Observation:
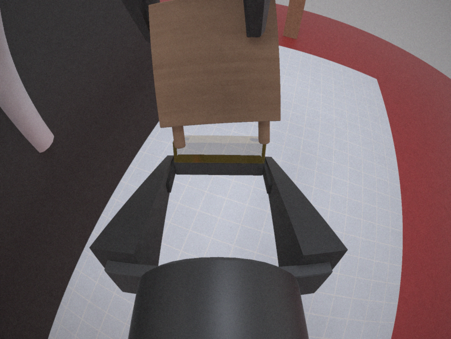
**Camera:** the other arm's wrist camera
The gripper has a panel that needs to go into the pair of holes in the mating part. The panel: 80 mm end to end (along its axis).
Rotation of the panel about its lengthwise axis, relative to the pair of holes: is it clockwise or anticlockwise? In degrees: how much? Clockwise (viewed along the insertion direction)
3 degrees clockwise

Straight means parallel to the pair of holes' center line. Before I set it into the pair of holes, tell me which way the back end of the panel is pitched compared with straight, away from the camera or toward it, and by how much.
Away from the camera by 5°

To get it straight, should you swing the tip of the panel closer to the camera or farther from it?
farther

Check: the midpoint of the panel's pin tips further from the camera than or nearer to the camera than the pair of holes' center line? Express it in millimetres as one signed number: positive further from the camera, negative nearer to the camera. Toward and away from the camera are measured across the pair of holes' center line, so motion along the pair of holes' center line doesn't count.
-24.3

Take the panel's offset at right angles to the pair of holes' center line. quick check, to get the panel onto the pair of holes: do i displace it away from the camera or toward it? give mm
away from the camera, 24.3 mm

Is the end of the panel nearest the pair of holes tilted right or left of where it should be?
right

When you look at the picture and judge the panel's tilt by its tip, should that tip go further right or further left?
The tip should go further left.

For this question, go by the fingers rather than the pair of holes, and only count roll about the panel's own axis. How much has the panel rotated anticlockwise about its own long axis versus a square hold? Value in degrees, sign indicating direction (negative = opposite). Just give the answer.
19
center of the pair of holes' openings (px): (219, 139)
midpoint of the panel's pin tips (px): (221, 144)
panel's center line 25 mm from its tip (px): (218, 99)
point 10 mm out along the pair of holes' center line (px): (219, 124)
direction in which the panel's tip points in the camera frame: [0.06, 0.91, 0.40]
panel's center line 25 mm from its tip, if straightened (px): (222, 99)
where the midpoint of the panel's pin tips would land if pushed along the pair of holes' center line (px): (221, 154)
